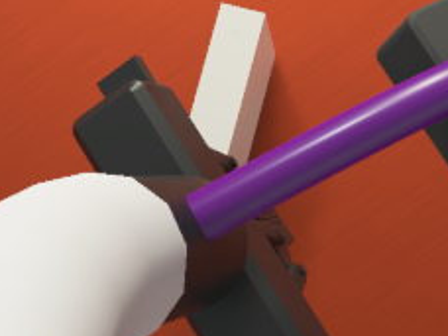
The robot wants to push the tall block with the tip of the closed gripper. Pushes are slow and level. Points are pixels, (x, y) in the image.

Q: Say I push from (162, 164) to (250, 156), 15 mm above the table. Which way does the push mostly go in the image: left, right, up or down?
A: right

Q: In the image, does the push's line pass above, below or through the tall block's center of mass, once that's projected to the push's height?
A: Below it

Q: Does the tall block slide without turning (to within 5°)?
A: No
